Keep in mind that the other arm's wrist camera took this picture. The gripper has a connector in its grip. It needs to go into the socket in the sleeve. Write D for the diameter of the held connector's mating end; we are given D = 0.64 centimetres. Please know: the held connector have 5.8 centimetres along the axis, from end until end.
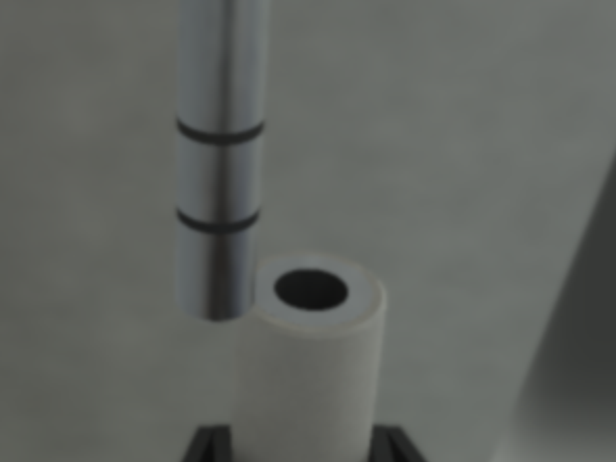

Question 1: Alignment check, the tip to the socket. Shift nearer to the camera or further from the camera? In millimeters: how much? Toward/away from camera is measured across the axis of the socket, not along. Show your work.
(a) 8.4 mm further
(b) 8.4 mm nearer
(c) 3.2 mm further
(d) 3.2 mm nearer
Tip at [214, 307], socket at [311, 289]
Gap along the axis ≈ 3.6 mm
Pushed straight in, it lands at [213, 342]
Its miss has a component of 58.9 px nearer to the camera
Scale that way ≈ 7.0 px/mm
Offset = 58.9 / 7.0 = 8.4 mm
So: a
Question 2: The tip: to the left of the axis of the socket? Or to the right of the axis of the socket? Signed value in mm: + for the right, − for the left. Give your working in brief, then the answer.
Tip at [214, 307], socket at [311, 289]
Gap along the axis ≈ 3.6 mm
Pushed straight in, it lands at [213, 342]
Its miss has a component of 94.2 px to the left
Scale that way ≈ 11.86 px/mm
Offset = 94.2 / 11.86 = 7.9 mm
So: -7.9
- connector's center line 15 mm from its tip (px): [219, 143]
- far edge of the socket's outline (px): [311, 268]
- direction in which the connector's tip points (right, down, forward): [0.00, 0.84, 0.54]
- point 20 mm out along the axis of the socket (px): [327, 81]
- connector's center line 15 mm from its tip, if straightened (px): [219, 143]
